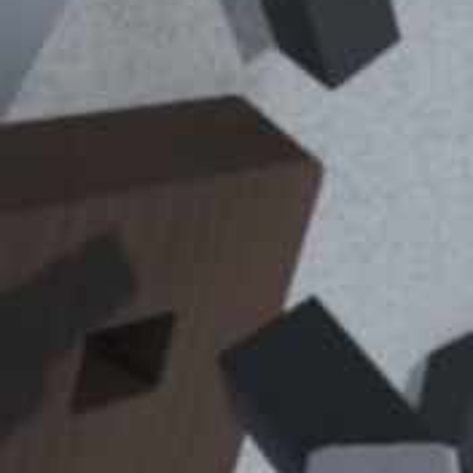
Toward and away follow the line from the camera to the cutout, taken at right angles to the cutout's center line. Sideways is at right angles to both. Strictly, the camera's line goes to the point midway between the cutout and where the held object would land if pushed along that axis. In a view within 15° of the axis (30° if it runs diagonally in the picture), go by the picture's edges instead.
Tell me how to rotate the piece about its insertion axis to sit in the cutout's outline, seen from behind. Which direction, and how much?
Clockwise, 28 degrees
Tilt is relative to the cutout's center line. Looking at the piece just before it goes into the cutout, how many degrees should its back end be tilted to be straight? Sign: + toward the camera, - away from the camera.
+5°
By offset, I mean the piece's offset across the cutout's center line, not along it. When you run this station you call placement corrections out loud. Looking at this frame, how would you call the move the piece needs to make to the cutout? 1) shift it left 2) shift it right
1
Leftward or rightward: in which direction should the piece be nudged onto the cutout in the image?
Leftward
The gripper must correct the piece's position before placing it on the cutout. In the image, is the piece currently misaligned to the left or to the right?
To the right
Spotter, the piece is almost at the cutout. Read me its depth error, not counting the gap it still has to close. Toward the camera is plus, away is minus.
+11.9 mm
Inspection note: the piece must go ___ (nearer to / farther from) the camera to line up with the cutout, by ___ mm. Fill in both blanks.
Farther from, 11.9 mm
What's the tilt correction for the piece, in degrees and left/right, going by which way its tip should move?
5° left
